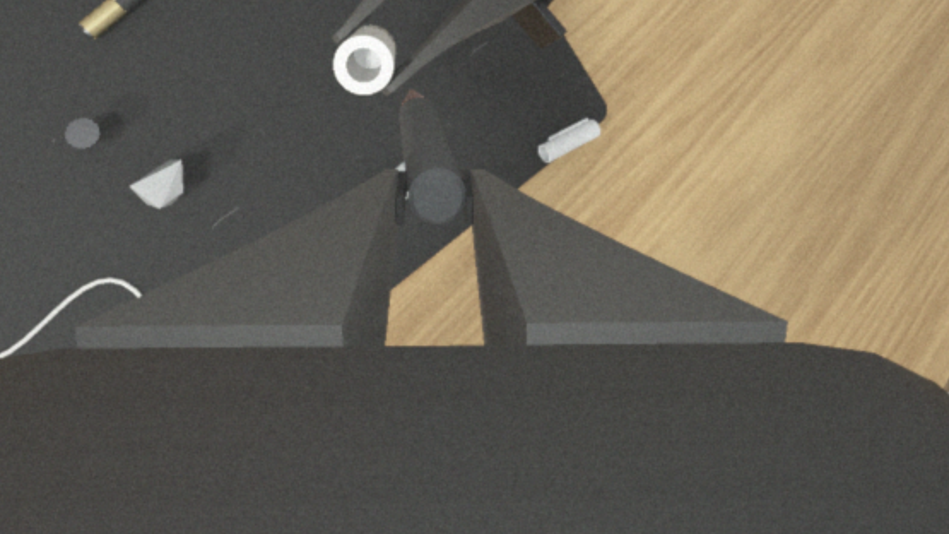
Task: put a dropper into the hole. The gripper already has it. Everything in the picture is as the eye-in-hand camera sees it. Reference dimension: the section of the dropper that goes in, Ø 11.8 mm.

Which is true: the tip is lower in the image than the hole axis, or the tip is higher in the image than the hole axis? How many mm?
Lower, 9 mm
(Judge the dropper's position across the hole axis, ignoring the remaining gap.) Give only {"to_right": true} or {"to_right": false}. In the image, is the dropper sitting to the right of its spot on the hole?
{"to_right": true}
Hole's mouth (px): [363, 65]
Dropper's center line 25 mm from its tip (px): [415, 105]
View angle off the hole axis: 9 degrees
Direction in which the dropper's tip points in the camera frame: [-0.09, -0.20, 0.97]
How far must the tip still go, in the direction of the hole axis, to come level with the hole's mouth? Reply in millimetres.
Unclear from nearly end-on: roughly 5 to 31 mm. A look from the side would help.
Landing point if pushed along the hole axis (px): [411, 87]
